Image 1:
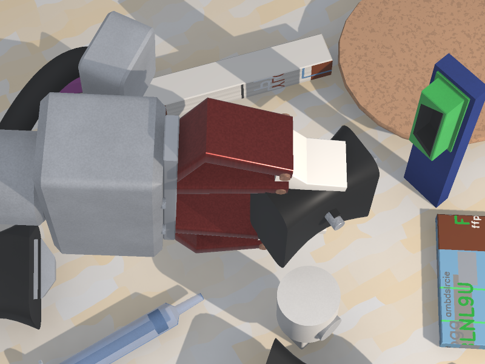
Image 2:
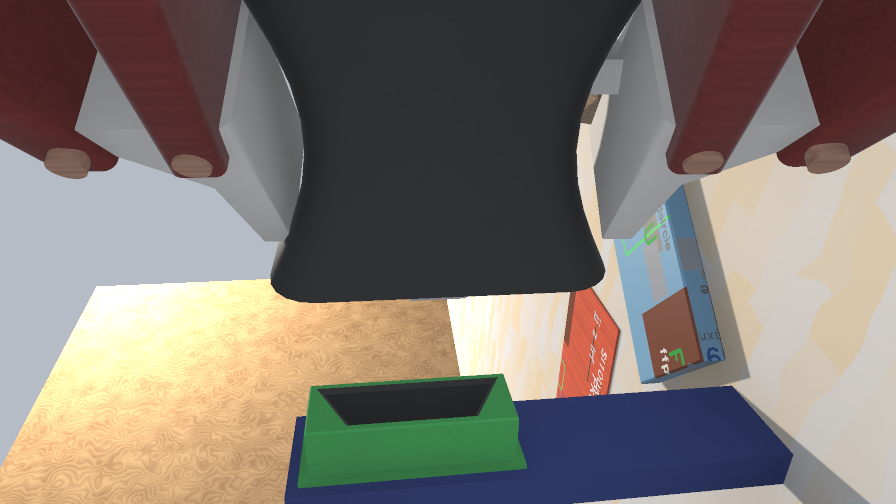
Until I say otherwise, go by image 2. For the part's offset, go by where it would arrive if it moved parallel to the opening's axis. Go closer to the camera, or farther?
Farther.
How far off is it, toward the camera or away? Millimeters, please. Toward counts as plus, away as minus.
+4.5 mm
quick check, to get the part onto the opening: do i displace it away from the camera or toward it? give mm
away from the camera, 4.5 mm
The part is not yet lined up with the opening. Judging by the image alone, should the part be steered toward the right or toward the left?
Toward the left
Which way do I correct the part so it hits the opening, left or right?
left
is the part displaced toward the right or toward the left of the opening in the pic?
toward the right
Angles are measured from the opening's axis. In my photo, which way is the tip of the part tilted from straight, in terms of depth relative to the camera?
Away from the camera
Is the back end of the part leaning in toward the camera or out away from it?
toward
